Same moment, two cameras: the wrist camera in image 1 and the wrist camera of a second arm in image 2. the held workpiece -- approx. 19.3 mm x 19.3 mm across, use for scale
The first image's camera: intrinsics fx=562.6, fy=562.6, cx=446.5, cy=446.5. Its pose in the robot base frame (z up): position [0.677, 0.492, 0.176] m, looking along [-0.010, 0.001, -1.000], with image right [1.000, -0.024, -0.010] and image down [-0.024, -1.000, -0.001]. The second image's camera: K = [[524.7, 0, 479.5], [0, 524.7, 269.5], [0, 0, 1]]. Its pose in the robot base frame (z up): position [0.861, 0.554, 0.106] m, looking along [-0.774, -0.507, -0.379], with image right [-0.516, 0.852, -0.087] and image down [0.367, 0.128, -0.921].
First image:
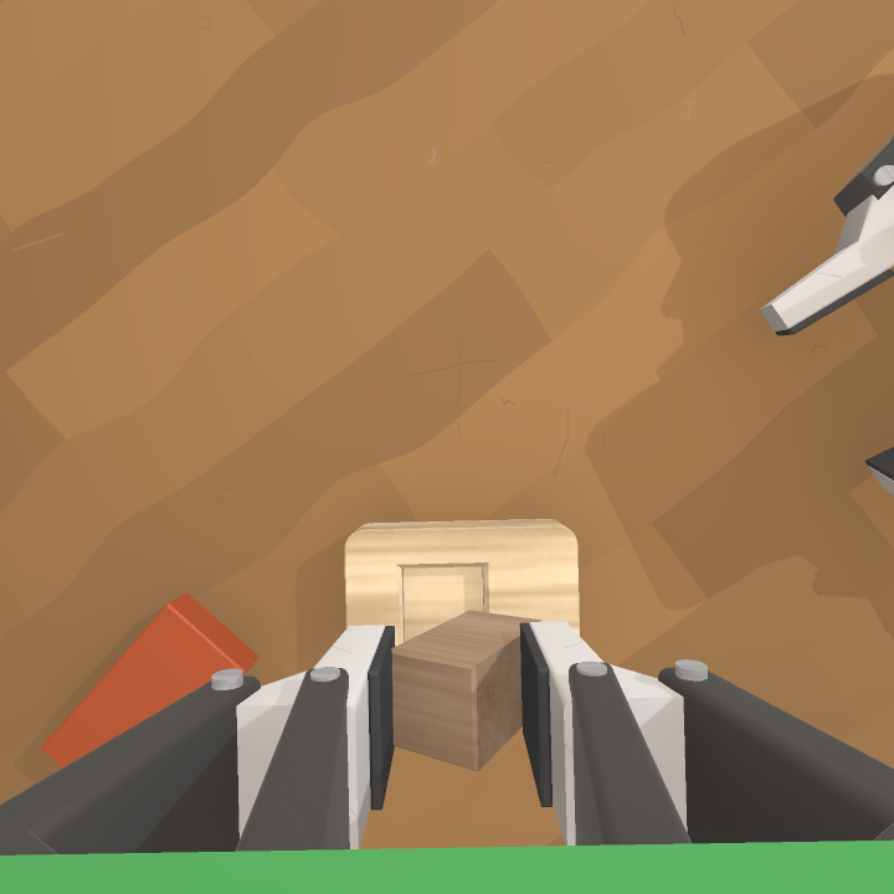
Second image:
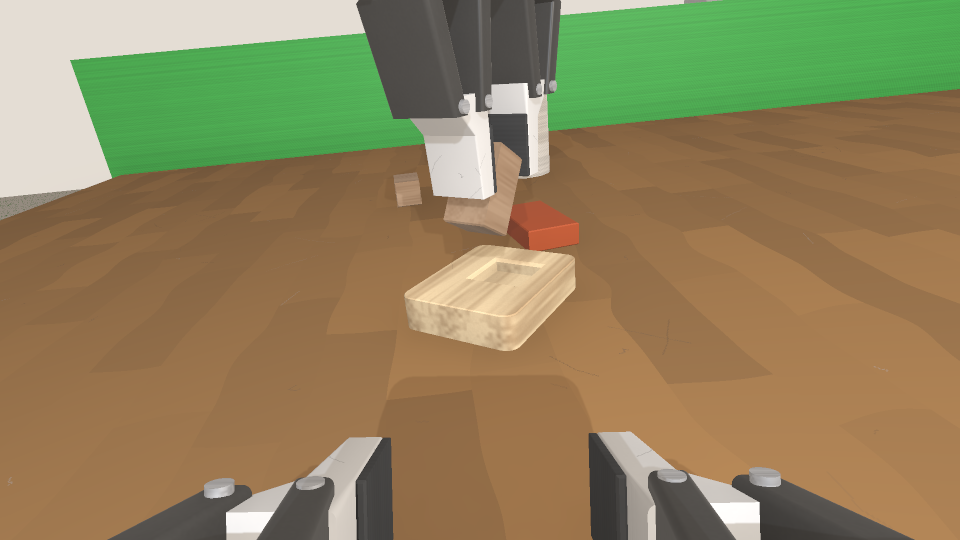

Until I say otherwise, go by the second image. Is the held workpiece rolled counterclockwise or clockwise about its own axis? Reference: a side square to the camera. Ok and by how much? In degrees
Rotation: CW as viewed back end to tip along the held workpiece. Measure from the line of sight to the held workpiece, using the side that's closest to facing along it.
32° clockwise

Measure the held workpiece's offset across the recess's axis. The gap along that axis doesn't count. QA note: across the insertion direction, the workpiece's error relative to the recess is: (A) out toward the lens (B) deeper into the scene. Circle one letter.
A

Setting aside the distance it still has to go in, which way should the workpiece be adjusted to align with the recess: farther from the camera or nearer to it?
Farther

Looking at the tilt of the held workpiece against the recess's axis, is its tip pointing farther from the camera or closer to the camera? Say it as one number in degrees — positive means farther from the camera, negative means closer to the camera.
-26

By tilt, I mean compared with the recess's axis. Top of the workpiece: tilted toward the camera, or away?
Away

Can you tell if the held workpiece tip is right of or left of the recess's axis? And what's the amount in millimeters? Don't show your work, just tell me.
11.8 mm left
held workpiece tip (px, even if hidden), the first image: [506, 654]
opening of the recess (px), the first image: [443, 609]
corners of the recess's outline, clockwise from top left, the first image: [401, 569], [483, 567], [485, 649], [403, 651]
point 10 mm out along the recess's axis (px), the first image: [442, 620]
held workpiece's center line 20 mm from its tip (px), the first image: [466, 683]
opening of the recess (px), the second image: [506, 271]
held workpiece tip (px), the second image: [475, 229]
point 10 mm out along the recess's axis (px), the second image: [504, 250]
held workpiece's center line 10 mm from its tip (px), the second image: [480, 205]
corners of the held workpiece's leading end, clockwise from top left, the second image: [445, 221], [483, 226], [503, 236], [467, 231]
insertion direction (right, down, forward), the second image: [0.09, 0.92, 0.38]
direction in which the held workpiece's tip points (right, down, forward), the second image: [-0.21, 0.98, -0.06]
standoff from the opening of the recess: 24.5 mm
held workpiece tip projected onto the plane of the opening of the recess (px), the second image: [480, 283]
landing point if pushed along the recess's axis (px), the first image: [498, 622]
